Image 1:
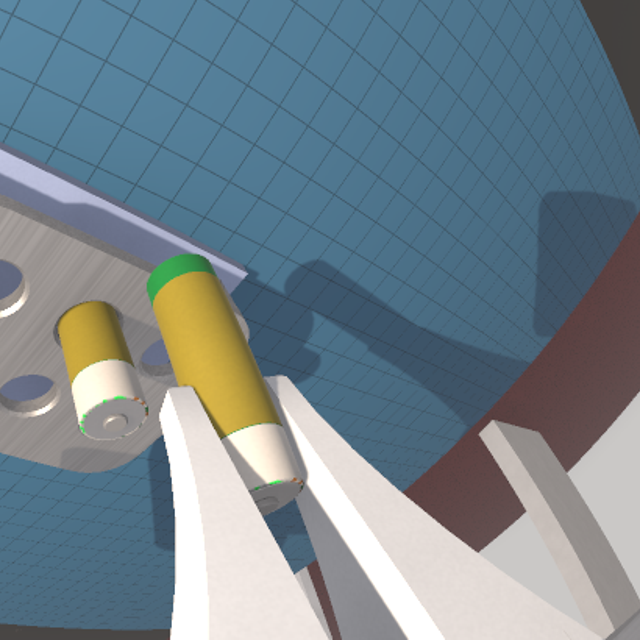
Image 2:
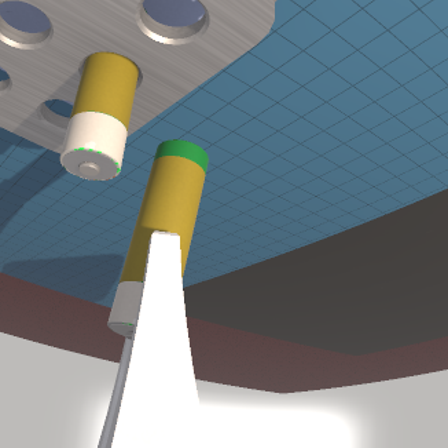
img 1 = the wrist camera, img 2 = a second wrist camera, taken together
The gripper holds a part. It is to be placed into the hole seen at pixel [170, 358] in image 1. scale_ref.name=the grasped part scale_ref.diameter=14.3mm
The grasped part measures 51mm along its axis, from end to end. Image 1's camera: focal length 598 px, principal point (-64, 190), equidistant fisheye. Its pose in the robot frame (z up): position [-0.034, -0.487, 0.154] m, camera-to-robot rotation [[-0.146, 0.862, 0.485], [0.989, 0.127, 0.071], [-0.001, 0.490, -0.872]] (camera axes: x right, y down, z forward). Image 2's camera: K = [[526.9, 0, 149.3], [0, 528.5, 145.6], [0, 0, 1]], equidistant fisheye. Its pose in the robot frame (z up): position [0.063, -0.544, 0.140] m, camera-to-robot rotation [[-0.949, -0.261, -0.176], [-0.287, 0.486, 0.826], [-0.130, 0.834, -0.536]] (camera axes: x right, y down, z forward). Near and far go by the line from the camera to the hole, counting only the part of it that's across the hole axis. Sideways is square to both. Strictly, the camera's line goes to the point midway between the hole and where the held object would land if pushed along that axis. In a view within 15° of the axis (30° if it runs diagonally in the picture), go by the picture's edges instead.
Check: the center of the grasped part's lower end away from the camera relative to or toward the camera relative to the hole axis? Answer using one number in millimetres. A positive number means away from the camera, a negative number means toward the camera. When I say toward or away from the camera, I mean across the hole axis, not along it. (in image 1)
-35.3

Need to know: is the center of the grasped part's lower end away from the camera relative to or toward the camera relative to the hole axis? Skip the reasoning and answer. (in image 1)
toward

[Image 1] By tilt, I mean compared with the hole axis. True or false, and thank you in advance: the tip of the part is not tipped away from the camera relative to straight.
True

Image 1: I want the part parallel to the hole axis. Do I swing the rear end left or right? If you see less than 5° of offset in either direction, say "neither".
neither
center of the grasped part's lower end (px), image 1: (179, 278)
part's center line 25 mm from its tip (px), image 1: (218, 377)
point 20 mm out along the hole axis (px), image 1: (193, 418)
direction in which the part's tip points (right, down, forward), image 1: [0.00, -0.58, 0.81]
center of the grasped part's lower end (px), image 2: (182, 154)
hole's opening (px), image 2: (63, 117)
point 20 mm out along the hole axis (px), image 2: (48, 175)
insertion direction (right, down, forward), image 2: [0.13, -0.83, 0.54]
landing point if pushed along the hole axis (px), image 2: (186, 119)
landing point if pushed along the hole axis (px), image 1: (162, 246)
